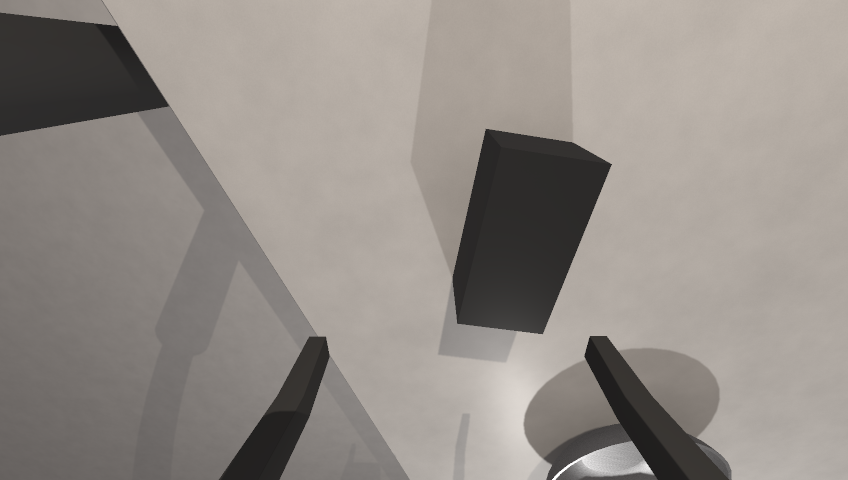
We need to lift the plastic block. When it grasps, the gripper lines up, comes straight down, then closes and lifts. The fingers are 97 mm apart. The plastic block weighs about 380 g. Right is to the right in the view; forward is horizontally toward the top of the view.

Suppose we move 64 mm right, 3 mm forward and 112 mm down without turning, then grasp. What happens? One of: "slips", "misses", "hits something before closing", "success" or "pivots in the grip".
success
